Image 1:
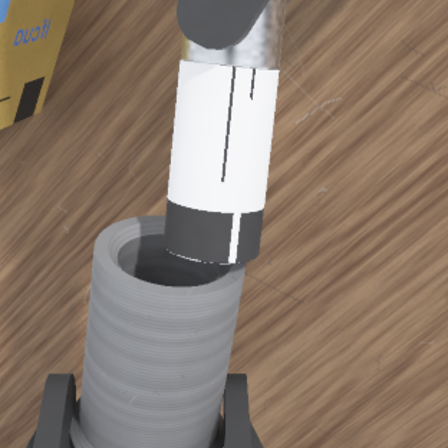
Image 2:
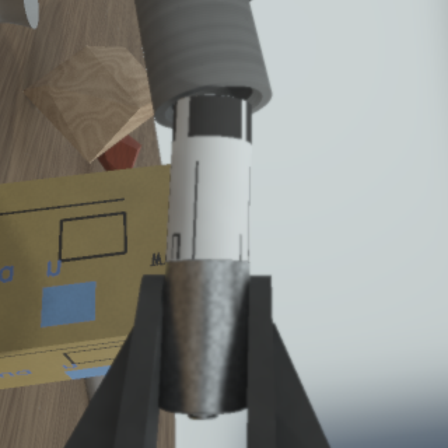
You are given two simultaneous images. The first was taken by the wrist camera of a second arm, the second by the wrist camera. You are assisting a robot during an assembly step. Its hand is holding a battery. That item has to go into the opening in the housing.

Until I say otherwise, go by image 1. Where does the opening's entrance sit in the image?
(171, 251)
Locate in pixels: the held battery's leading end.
(210, 250)
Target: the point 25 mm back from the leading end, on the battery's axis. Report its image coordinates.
(227, 82)
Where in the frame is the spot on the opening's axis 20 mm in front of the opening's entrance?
(187, 128)
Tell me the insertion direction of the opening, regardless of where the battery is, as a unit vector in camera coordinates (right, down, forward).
[-0.13, 0.93, 0.35]
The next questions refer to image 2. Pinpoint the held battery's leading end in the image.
(213, 104)
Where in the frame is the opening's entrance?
(214, 106)
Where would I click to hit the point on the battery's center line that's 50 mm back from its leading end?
(203, 409)
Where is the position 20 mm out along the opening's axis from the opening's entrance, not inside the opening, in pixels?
(235, 209)
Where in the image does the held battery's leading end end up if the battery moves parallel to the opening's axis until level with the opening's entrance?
(211, 95)
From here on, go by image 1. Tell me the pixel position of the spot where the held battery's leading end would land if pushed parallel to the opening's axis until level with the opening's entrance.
(209, 260)
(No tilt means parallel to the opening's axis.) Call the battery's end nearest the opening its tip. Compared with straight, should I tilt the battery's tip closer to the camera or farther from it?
Farther from the camera.
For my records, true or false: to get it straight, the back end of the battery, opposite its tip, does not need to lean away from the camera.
True
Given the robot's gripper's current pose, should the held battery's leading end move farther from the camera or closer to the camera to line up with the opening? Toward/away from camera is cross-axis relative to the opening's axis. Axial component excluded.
farther
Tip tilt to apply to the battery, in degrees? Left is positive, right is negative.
+2°
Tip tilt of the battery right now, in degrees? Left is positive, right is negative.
-2°
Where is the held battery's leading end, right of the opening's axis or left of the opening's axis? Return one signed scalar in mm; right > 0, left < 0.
6
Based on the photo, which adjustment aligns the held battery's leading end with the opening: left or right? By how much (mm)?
left, 6 mm
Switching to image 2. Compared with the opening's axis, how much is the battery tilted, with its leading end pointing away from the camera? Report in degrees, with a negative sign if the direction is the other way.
-5
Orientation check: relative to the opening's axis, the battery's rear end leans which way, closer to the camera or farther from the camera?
farther
